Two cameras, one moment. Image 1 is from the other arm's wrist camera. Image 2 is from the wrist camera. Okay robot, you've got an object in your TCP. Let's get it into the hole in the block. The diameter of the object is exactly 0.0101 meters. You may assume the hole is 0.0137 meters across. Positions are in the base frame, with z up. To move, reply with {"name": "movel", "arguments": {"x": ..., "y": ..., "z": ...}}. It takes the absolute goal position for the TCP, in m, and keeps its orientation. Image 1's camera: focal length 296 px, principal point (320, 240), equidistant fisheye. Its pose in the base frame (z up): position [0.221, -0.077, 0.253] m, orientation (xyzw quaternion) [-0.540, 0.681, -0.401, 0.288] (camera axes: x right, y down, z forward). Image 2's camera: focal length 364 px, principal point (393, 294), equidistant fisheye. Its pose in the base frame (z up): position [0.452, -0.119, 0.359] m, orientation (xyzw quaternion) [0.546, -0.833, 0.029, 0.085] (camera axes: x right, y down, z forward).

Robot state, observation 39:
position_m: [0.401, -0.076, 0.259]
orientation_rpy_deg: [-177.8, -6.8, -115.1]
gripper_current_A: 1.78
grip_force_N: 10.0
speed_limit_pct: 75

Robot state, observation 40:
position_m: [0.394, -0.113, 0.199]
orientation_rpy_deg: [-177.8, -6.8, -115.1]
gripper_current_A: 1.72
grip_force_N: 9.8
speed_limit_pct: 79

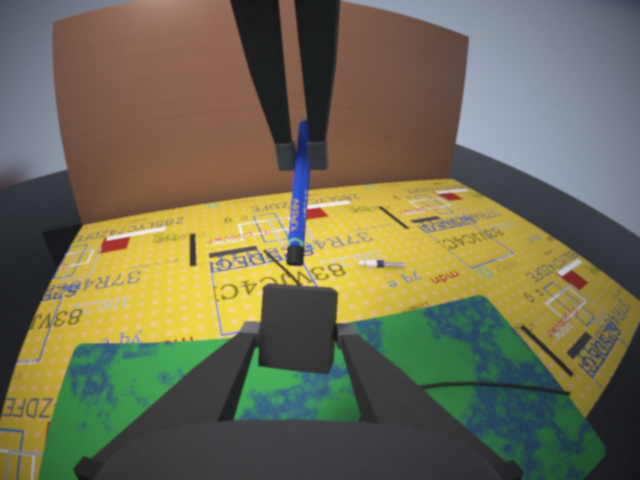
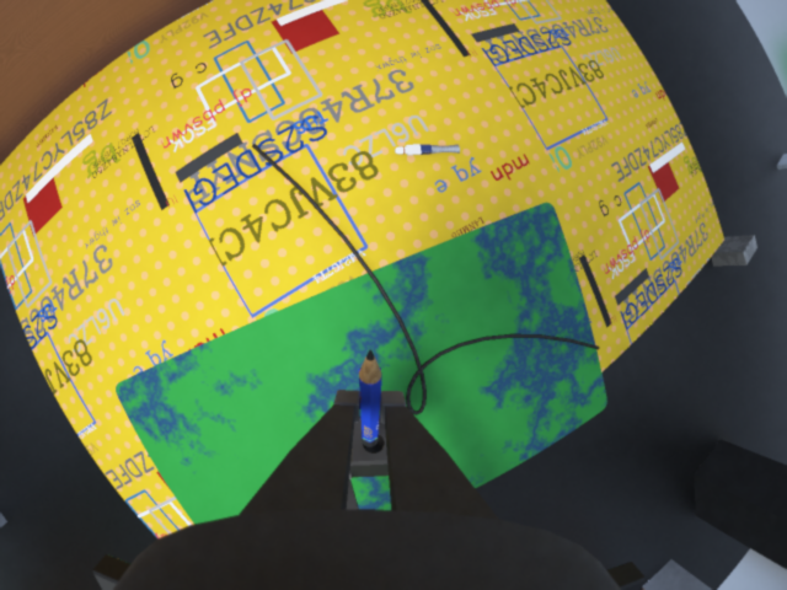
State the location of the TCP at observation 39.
[0.401, -0.076, 0.259]

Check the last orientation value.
[-177.8, -6.8, -115.1]

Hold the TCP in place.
{"name": "movel", "arguments": {"x": 0.394, "y": -0.113, "z": 0.199}}
